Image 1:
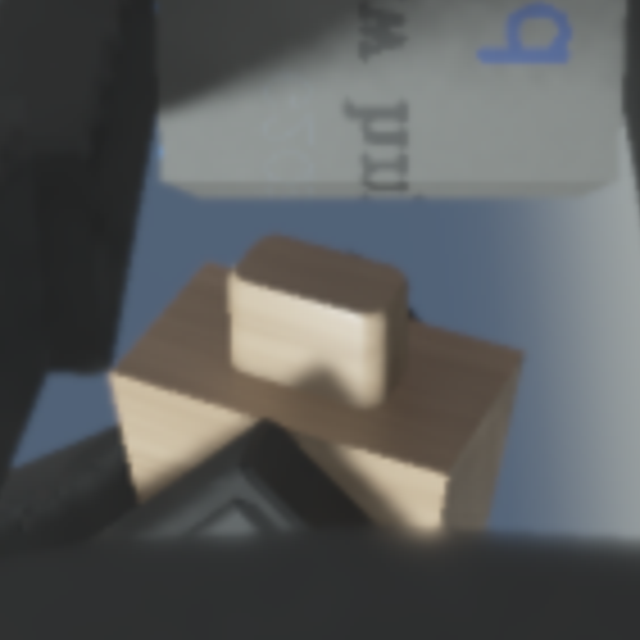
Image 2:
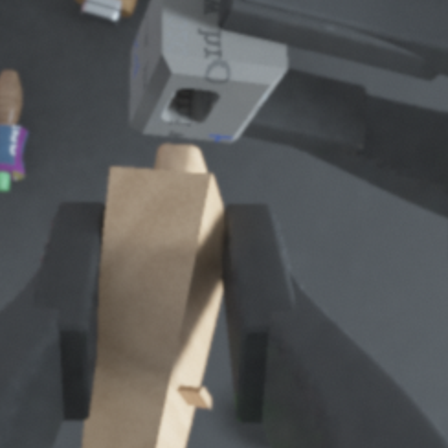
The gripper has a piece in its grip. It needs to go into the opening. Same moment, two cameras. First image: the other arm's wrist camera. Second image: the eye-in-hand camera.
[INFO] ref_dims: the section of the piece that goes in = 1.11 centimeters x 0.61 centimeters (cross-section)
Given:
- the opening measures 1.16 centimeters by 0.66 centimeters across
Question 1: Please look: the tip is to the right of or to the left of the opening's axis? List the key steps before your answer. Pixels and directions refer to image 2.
Tip at (184, 161), opening at (190, 106)
Gap along the axis ≈ 11.1 mm
Pushed straight in, it lands at (184, 94)
Its miss has a component of 6.0 px left
Scale that way ≈ 6.51 px/mm
Offset = 6.0 / 6.51 = 0.9 mm
So: Left
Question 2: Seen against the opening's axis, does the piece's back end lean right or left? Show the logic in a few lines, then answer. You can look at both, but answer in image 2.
Tip at (184, 161)
30 mm back along its center line: (150, 359)
If it were straight, that would be at (183, 364)
The difference has a component of 32.7 px left
At about 7.32 px/mm, that's 32.7 / 7.32 = 4.5 mm
Its back end leans asin(4.5 / 30) = 9° that way, so its tip points right
So: Left
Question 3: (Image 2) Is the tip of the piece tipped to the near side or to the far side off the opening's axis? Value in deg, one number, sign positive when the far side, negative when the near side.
3
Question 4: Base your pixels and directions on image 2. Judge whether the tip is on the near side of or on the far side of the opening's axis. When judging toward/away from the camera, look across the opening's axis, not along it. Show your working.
Image 2: tip at (184, 161), opening at (190, 106)
Image 1: tip at (319, 274), opening at (378, 128)
Let g be the gap along the axis, d the offset away from image 2's camera, and s the offset to the right in image 2
s ≈ -0.9 mm
In image 2 it looks 8.1 mm out along the axis: 0.9 g + 0.44 d = 8.1
In image 1 it looks -3.8 mm across the axis (right is positive): 0.97 d - 0.24 s = -3.8
Solving: g = 11.0 mm, d = -4.1 mm
So: Near side
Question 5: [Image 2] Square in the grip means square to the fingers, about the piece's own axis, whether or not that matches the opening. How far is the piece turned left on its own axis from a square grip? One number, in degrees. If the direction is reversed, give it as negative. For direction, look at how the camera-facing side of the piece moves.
11
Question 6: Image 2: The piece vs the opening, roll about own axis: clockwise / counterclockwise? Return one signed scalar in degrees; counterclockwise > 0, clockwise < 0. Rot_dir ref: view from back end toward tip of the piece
24
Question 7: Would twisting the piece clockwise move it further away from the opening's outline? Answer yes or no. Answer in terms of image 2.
No
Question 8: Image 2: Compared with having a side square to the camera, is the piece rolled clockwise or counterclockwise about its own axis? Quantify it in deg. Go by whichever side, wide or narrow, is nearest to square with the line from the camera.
14° counterclockwise
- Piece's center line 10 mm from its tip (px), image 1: (319, 393)
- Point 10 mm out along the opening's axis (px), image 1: (378, 272)
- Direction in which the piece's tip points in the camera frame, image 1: [0.02, -0.88, -0.47]
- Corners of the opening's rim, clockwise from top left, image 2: (178, 87), (220, 92), (201, 124), (161, 120)
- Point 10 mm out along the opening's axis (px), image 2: (190, 165)
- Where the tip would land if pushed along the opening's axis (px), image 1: (317, 116)
